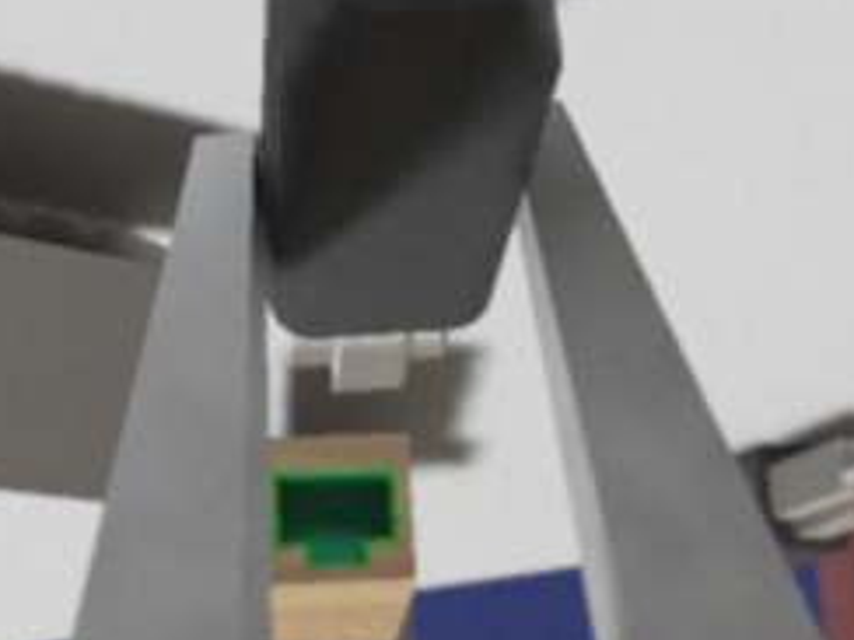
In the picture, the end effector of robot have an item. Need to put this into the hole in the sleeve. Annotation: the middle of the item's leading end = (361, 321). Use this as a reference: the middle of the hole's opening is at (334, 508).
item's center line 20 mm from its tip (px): (379, 210)
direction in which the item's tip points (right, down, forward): [-0.09, 0.37, 0.93]
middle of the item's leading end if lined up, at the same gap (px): (367, 298)
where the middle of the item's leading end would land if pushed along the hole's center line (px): (330, 525)

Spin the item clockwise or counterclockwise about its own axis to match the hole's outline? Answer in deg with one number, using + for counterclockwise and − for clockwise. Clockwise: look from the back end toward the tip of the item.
-2

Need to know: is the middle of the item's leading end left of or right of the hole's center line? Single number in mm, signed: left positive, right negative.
0

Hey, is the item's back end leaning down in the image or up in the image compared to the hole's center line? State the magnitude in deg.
2 degrees up

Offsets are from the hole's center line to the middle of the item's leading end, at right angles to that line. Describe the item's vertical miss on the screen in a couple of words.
Too far down

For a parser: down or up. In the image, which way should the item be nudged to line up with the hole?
up
